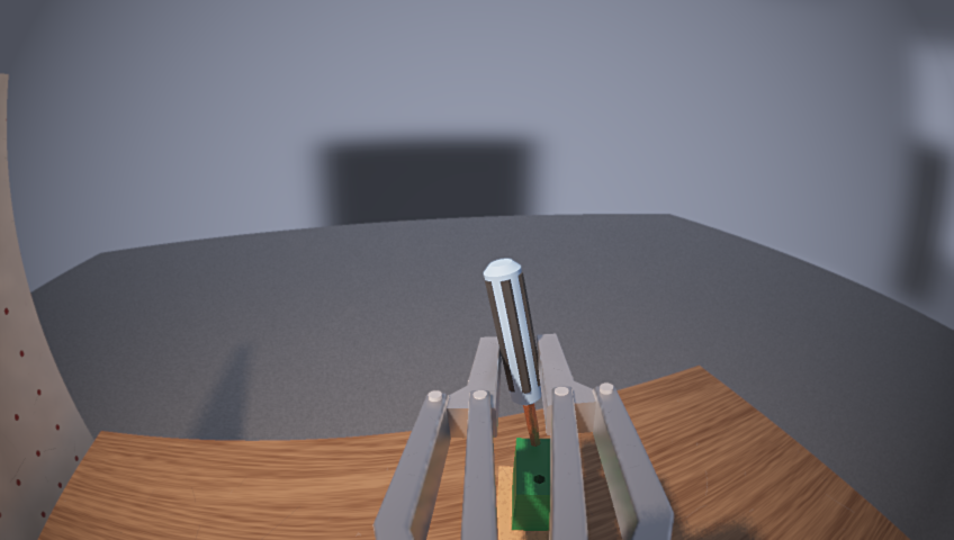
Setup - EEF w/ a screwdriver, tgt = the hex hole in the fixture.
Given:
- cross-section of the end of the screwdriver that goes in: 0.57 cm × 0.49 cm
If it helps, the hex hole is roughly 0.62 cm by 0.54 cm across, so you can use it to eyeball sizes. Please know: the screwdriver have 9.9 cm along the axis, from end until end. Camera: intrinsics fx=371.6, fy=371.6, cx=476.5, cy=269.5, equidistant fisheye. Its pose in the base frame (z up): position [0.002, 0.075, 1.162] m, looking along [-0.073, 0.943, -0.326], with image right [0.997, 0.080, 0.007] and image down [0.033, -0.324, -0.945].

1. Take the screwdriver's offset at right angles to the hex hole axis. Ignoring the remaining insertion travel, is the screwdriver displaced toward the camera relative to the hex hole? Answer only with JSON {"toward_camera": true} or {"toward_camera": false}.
{"toward_camera": false}
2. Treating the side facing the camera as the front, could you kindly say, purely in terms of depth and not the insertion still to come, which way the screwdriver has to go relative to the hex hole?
Toward the front
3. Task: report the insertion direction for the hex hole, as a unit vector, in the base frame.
[0.00, 0.00, -1.00]
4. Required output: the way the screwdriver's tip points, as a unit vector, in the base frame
[0.22, -0.01, -0.98]
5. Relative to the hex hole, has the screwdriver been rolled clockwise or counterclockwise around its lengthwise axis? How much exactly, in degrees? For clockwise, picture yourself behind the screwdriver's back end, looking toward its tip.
Unclear from this view: probably between 20 deg clockwise and 10 deg counterclockwise. I'd look again from closer, or from another side.
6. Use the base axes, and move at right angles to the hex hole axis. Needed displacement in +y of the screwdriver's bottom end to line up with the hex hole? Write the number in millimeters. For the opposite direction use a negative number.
-22.9
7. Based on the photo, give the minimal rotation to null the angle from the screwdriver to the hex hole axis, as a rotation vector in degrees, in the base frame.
[1, 13, 0]
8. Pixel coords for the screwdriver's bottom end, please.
(535, 443)
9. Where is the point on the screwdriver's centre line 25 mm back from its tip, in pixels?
(529, 408)
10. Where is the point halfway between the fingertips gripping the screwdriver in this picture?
(518, 348)
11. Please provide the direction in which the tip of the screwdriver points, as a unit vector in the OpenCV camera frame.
[0.21, 0.93, 0.29]
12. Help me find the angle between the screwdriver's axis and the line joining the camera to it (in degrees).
45
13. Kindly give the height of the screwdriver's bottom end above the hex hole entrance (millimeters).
2.2
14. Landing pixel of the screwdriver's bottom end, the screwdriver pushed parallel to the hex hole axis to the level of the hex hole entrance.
(535, 446)
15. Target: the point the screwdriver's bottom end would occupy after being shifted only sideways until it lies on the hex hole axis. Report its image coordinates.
(539, 476)
